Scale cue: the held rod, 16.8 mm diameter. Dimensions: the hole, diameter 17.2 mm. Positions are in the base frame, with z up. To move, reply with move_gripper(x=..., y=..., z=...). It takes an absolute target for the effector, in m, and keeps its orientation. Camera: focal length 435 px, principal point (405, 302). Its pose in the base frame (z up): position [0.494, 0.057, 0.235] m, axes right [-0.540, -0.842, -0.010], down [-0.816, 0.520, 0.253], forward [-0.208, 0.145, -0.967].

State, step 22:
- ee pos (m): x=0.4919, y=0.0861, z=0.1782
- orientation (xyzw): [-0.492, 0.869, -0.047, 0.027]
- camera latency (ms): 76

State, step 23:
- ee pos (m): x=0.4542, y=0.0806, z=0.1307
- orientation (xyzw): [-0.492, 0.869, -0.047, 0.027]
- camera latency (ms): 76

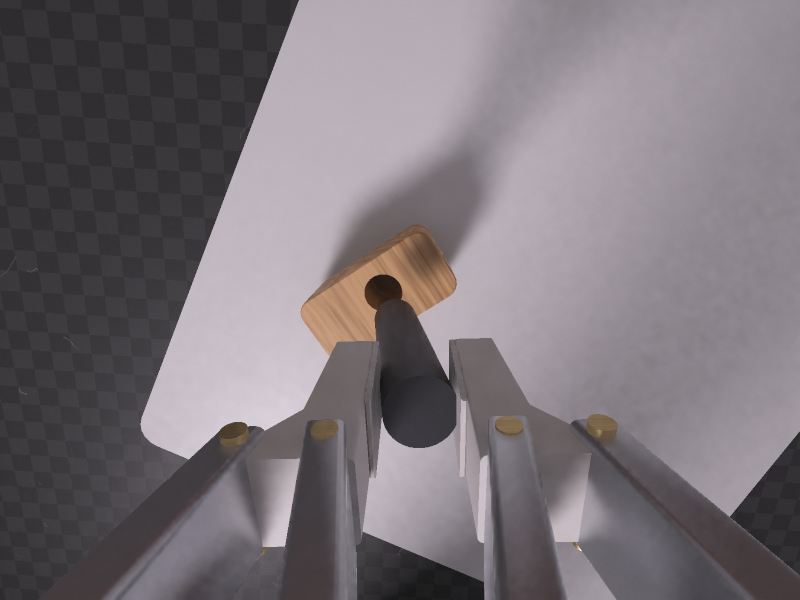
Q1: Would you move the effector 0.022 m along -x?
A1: move_gripper(x=0.4322, y=0.0806, z=0.1307)

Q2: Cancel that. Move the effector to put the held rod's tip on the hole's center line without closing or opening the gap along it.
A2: move_gripper(x=0.4622, y=0.0828, z=0.1307)

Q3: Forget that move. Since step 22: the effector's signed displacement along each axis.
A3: x=-0.0377, y=-0.0055, z=-0.0475

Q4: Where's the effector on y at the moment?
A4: 0.0806 m
